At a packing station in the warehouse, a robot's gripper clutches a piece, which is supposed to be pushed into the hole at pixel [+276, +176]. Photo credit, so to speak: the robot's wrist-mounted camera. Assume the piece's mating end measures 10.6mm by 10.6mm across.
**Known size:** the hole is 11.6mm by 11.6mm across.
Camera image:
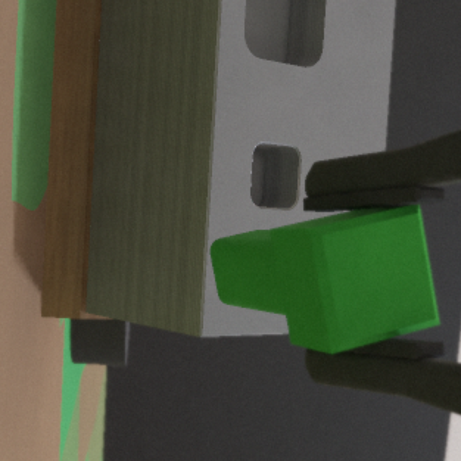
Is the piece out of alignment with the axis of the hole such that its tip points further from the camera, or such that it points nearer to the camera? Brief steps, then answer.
If it were straight, the piece would be seen about 41° from end-on
It's seen about 23° from end-on
Its tail end leans 41 - 23 = 18° nearer to the camera, so its tip points further from the camera
Final answer: Further
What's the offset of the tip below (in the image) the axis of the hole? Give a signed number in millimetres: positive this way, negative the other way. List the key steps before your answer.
Tip at (245, 267), hole at (276, 176)
Gap along the axis ≈ 17.9 mm
Pushed straight in, it lands at (175, 259)
Its miss has a component of 87.8 px toward the bottom of the picture
Scale that way ≈ 5.66 px/mm
Offset = 87.8 / 5.66 = 15.5 mm
Final answer: 15.5
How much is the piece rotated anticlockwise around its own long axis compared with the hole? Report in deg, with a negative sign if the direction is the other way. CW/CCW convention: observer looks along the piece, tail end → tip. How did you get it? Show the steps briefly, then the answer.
Across its tip, its midline runs from (238, 233) to (251, 300)
Matched to the hole, that would run from (246, 233) to (243, 301)
So it's rolled about 14° anticlockwise
Final answer: 14
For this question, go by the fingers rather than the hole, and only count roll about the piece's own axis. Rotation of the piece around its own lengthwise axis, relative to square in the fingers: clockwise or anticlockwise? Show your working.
Across its tip, its midline runs from (238, 233) to (251, 300)
Square in the fingers, that would run from (245, 233) to (244, 301)
So it's rolled about 12° anticlockwise
Final answer: Anticlockwise
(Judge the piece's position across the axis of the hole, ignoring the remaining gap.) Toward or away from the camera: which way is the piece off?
Toward the camera
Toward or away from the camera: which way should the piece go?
Away from the camera
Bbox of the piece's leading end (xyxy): [207, 227, 281, 307]
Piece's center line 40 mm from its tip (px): (380, 278)
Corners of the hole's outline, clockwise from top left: (254, 141), (301, 147), (297, 209), (250, 206)
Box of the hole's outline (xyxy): [250, 141, 301, 209]
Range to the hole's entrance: 17.8 cm
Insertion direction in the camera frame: [-0.59, -0.08, 0.81]
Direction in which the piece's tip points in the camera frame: [-0.31, -0.04, 0.95]
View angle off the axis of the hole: 43°
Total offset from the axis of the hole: 27.0 mm
